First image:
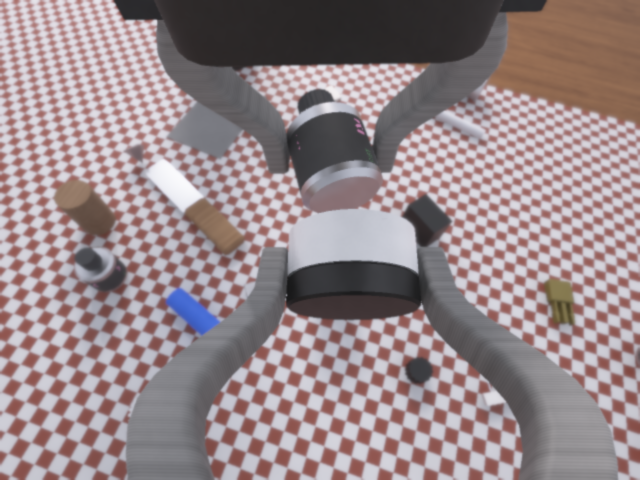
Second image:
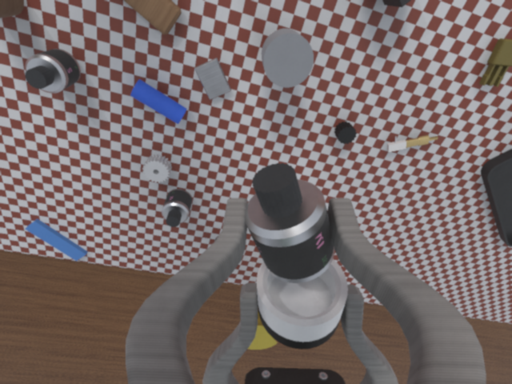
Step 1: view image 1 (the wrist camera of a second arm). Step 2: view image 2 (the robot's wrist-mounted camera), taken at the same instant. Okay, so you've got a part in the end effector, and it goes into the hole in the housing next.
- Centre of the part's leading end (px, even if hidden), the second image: (299, 254)
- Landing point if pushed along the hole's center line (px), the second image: (296, 275)
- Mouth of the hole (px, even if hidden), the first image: (351, 236)
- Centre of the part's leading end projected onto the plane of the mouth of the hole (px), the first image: (345, 239)
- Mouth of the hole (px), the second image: (301, 281)
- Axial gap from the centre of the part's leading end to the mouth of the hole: 16.3 mm
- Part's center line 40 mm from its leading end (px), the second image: (275, 184)
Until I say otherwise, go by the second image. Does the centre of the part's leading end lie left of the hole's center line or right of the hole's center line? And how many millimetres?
Left, 2.3 mm
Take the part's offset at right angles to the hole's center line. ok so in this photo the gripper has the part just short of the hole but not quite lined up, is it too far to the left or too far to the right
too far to the left
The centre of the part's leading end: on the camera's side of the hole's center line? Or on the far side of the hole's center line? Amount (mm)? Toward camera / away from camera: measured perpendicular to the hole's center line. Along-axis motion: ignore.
Far side, 2.5 mm
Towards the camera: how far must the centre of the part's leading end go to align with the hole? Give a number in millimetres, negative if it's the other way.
+2.5
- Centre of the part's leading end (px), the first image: (344, 196)
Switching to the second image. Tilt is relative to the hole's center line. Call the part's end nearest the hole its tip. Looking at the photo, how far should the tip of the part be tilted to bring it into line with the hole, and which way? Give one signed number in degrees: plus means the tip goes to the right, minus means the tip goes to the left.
-14°
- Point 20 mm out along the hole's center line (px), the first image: (349, 183)
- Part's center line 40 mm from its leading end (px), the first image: (317, 109)
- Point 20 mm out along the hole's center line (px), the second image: (304, 254)
